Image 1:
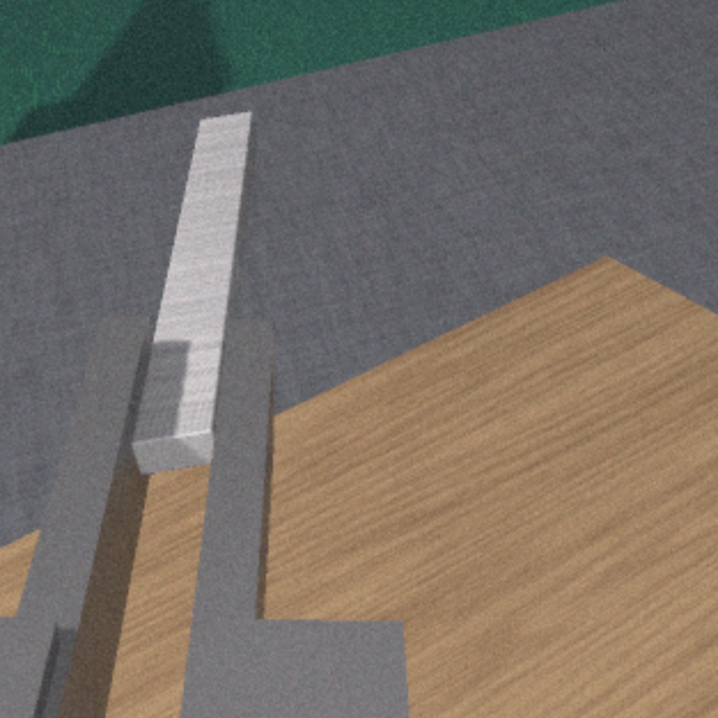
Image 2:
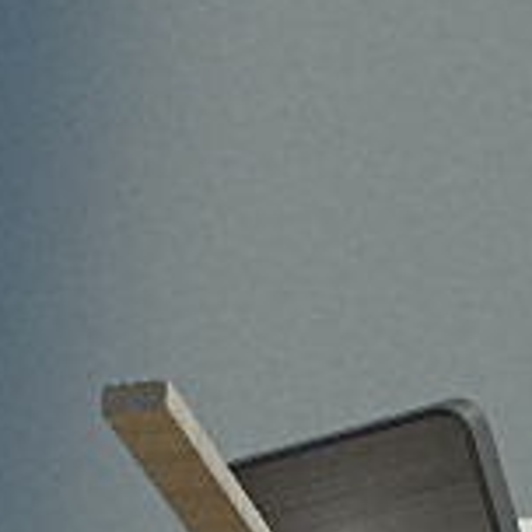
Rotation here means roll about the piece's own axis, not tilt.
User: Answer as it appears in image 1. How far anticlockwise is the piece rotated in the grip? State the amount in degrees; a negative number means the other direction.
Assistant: 12.6

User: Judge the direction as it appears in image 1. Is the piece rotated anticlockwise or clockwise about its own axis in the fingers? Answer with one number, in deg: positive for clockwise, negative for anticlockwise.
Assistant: -12.6

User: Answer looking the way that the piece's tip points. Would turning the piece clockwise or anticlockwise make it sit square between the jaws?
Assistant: Clockwise

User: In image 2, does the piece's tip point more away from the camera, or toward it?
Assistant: Toward

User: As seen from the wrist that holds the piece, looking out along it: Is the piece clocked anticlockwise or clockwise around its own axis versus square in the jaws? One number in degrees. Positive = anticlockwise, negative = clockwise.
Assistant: 12.6
